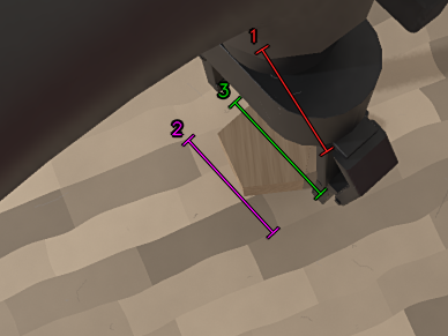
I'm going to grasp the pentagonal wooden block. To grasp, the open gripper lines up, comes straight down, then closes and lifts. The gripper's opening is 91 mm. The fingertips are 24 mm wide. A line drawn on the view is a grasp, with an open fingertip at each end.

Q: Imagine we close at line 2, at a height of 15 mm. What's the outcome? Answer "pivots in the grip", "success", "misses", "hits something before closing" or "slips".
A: slips
